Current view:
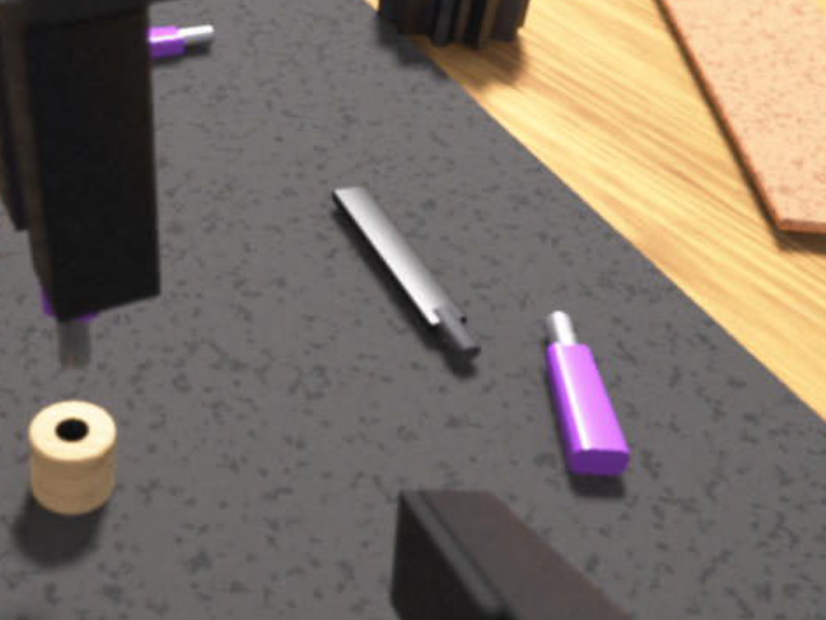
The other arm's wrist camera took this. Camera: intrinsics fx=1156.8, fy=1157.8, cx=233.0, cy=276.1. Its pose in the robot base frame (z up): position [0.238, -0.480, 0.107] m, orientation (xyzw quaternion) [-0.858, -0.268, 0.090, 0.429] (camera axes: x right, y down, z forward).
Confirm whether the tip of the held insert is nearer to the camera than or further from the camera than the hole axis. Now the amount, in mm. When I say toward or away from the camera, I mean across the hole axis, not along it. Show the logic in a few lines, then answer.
Tip at (75, 359), hole at (72, 430)
Gap along the axis ≈ 14.1 mm
Pushed straight in, it lands at (76, 437)
Its miss has a component of 8.0 px nearer to the camera
Scale that way ≈ 5.46 px/mm
Offset = 8.0 / 5.46 = 1.5 mm
So: 1.5 mm nearer
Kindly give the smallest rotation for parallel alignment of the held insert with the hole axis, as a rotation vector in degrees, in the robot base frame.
[0, 3, 0]
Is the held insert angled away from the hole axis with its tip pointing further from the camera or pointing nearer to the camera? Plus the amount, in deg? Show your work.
If it were straight, the held insert would be seen about 48° from end-on
It's seen about 50° from end-on
Its rear end leans 50 - 48 = 2° further from the camera, so its tip points nearer to the camera
So: 2 degrees nearer
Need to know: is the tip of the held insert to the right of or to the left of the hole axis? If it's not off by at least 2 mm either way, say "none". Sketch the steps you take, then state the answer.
Tip at (75, 359), hole at (72, 430)
Gap along the axis ≈ 14.1 mm
Pushed straight in, it lands at (76, 437)
Its miss has a component of 3.7 px to the right
Scale that way ≈ 7.58 px/mm
Offset = 3.7 / 7.58 = 0.5 mm
So: none
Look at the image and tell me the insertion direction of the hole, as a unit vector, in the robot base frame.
[0.00, 0.00, -1.00]
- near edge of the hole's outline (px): (72, 443)
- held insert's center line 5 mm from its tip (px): (73, 328)
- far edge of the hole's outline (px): (72, 417)
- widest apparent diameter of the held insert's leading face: 34 px
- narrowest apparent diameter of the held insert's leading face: 22 px
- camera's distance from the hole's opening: 15.7 cm
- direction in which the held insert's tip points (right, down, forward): [-0.04, 0.80, 0.59]
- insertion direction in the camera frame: [-0.08, 0.78, 0.62]
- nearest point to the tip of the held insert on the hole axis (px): (71, 351)
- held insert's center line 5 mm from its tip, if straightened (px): (74, 328)
